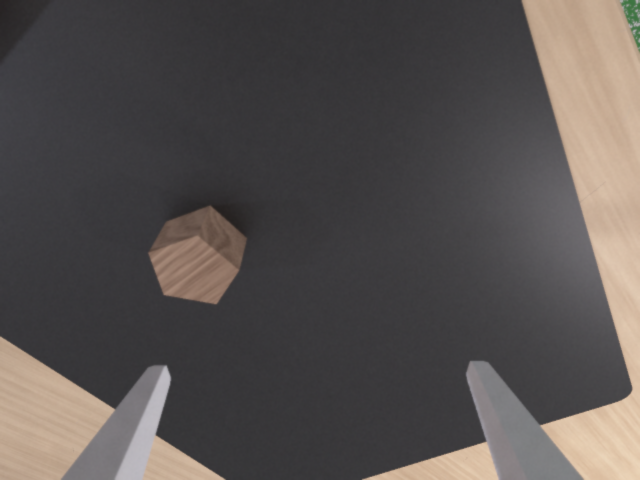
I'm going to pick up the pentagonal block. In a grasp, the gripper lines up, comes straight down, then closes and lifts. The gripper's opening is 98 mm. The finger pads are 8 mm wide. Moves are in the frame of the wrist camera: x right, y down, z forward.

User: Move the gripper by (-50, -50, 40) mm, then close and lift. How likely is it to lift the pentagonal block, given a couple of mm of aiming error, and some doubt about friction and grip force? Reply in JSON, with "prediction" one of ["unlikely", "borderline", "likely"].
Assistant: {"prediction": "likely"}
